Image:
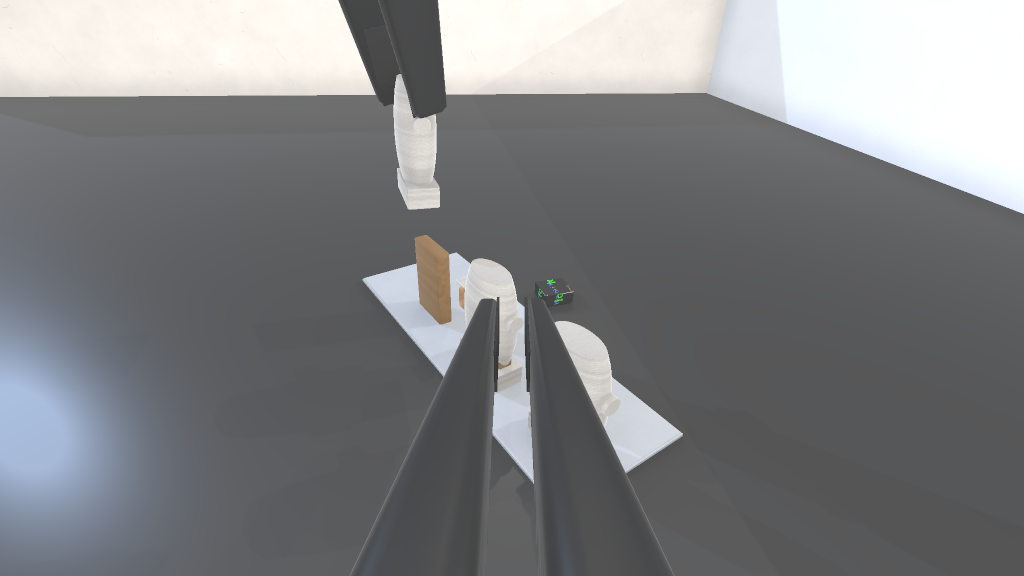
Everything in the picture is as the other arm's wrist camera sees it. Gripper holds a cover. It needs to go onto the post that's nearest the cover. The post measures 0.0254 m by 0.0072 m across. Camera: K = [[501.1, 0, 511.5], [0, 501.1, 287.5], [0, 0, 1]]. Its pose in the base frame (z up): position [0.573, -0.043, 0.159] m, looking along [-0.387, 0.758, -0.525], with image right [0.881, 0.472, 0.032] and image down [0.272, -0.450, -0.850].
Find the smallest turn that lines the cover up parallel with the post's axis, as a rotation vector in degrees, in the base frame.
[2, 0, 0]

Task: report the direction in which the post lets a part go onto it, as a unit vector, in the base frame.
[0.00, 0.00, -1.00]

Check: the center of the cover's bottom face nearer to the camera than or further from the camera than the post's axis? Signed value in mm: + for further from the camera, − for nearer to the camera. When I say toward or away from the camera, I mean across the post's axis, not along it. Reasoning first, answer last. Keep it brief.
Bottom at (418, 196), post at (431, 245)
Gap along the axis ≈ 27.1 mm
Pushed straight on, it lands at (421, 248)
Its miss has a component of 2.1 px nearer to the camera
Scale that way ≈ 0.91 px/mm
Offset = 2.1 / 0.91 = 2.3 mm
=> -2.3

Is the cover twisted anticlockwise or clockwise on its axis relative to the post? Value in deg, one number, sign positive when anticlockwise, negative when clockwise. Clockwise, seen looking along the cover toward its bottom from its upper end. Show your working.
Across its bottom, its midline runs from (402, 197) to (433, 195)
Matched to the post, that would run from (404, 199) to (432, 194)
So it's rolled about 16° clockwise
=> -16

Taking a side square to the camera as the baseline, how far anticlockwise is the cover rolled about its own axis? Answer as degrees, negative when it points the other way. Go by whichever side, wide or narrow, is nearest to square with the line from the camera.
+9

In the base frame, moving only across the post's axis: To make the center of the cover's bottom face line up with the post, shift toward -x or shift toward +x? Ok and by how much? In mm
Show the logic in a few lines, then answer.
Move to the right ≈ 4.8 mm, along [0.79, 0.62, 0.00]
Move further from the camera ≈ 2.3 mm, along [-0.62, 0.79, 0.00]
x: 4.8 × 0.79 + 2.3 × -0.62 = 2.4 mm
=> +x, 2.4 mm

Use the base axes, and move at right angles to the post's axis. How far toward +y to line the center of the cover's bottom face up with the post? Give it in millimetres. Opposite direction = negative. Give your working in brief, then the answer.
Move to the right ≈ 4.8 mm, along [0.79, 0.62, 0.00]
Move further from the camera ≈ 2.3 mm, along [-0.62, 0.79, 0.00]
y: 4.8 × 0.62 + 2.3 × 0.79 = 4.8 mm
=> +4.8

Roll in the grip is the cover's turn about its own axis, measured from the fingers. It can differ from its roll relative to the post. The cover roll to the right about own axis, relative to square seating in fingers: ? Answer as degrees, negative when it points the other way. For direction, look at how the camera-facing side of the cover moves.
-16

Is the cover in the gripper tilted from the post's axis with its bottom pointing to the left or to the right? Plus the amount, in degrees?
Left, 1°

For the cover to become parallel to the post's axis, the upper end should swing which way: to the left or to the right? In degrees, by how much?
Left, 1°

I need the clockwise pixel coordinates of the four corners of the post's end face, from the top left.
(413, 237), (426, 234), (450, 253), (436, 257)

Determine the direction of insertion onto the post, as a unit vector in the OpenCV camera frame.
[-0.03, 0.85, 0.53]

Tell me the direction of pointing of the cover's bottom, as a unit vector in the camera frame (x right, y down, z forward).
[-0.05, 0.87, 0.49]

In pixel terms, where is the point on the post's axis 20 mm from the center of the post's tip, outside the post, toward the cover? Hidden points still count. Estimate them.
(429, 208)

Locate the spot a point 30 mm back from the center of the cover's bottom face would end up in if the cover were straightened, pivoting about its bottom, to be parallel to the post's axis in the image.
(413, 131)
